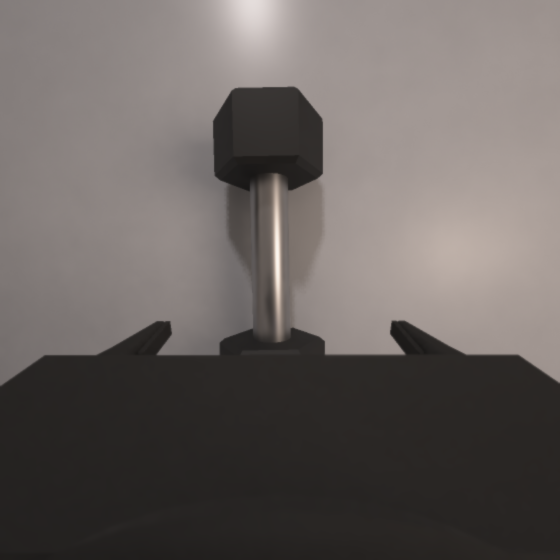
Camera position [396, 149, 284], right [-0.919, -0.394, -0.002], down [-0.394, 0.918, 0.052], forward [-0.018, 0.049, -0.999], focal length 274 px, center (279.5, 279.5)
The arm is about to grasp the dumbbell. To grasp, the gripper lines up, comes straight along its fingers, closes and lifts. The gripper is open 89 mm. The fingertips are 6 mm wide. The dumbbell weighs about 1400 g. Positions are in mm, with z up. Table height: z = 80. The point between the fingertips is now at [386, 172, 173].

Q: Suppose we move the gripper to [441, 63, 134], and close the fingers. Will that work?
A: No.

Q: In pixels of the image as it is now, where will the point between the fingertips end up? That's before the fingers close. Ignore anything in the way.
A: [266, 83]

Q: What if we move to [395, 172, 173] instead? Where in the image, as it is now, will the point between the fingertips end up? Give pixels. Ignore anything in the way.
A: [262, 318]

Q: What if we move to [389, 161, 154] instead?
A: [283, 295]

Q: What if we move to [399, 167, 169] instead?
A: [258, 301]

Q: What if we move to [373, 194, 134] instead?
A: [286, 356]
